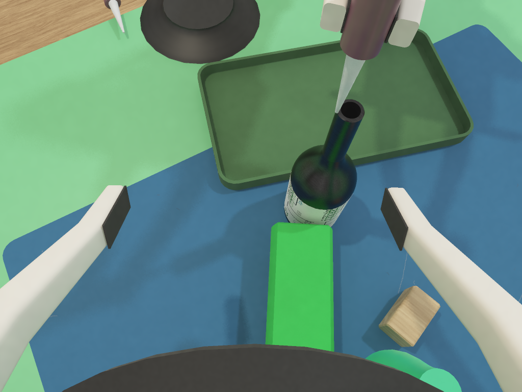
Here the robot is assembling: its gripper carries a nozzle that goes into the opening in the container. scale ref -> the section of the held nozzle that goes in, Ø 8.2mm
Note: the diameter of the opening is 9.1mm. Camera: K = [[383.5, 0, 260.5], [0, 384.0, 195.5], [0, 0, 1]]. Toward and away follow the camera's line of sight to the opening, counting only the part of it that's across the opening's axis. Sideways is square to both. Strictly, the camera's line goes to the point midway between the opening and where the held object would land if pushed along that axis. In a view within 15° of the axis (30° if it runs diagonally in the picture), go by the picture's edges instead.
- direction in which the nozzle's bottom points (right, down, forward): [-0.04, 0.42, 0.91]
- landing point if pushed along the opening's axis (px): [336, 112]
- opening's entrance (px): [350, 110]
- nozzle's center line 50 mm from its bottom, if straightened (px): [367, 22]
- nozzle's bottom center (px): [336, 111]
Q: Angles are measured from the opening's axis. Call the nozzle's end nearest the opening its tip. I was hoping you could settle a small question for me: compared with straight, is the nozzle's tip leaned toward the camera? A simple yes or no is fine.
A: Yes
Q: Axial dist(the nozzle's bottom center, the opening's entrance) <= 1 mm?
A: yes
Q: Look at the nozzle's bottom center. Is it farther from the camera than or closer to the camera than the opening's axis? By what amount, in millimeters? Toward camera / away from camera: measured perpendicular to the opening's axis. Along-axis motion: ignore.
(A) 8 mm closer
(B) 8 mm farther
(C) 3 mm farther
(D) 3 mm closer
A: D
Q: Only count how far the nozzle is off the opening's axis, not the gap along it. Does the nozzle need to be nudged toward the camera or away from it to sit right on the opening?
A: Away from it
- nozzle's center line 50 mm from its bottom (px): [369, 18]
